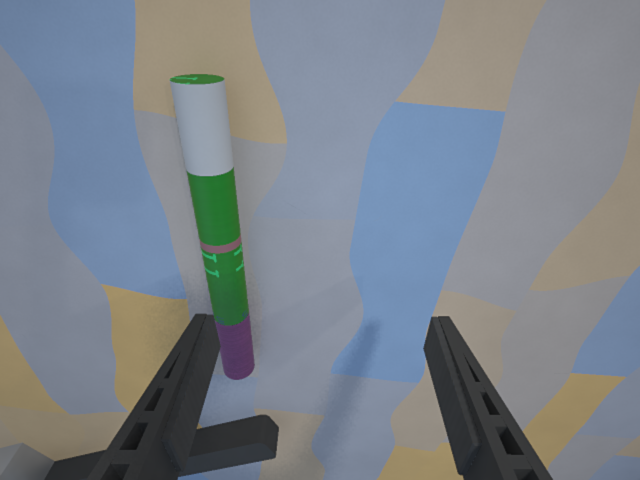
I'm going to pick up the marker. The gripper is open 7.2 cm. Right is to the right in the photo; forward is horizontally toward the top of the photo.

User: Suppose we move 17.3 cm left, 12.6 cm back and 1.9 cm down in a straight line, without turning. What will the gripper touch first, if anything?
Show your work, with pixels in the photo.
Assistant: Path of the gripper's tip: [321, 331] to [28, 448]
Height above the table: 4.1 cm to 2.2 cm
Nothing is in the way.
Answer: Nothing
